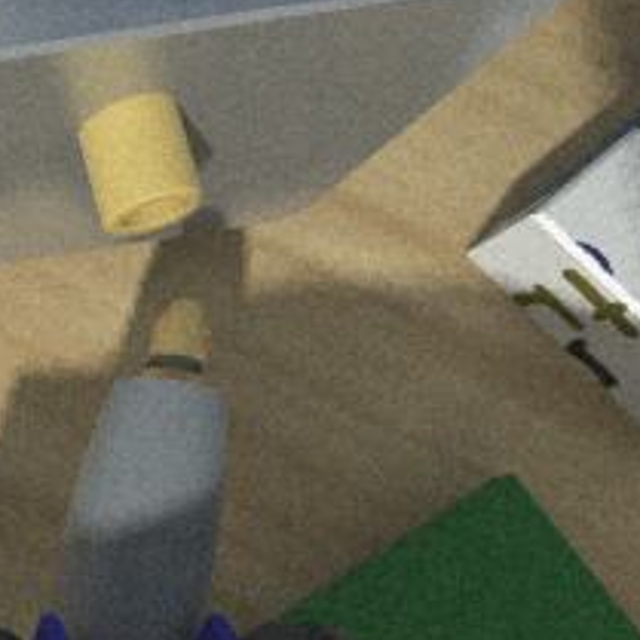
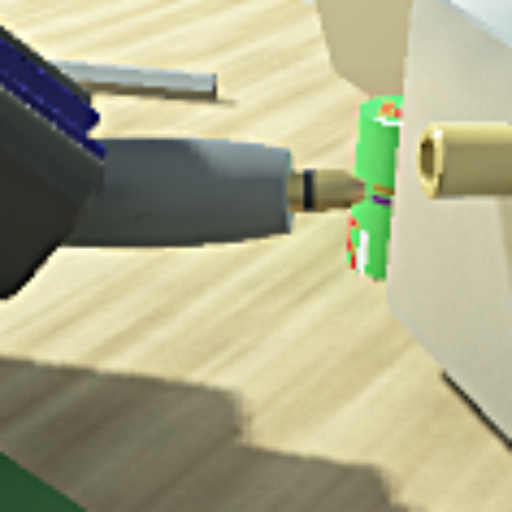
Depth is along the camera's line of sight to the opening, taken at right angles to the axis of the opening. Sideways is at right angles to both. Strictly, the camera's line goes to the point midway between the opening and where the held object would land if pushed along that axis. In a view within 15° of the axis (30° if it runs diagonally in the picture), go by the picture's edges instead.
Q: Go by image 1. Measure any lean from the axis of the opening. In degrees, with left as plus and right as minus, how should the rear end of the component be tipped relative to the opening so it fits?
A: -24°
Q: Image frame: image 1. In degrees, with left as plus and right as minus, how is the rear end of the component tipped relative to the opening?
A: +24°
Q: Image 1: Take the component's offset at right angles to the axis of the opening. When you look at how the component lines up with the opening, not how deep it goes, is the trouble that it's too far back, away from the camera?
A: Yes
